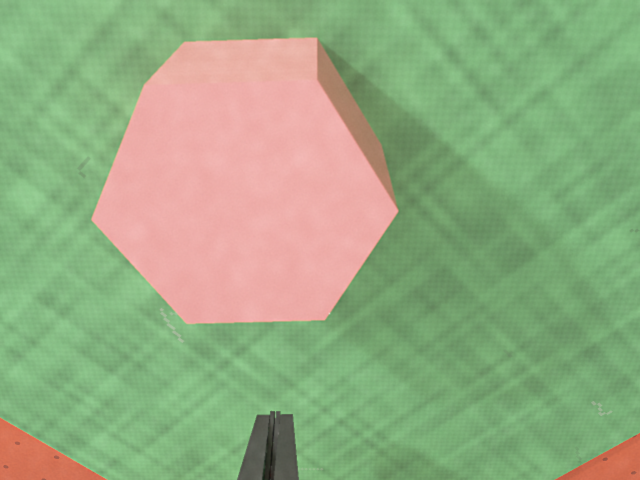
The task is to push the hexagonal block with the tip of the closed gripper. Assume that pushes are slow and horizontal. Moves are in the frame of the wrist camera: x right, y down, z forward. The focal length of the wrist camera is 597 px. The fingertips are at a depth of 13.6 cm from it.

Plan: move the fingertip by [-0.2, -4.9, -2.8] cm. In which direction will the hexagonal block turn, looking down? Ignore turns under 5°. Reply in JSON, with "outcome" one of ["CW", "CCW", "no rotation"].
{"outcome": "no rotation"}
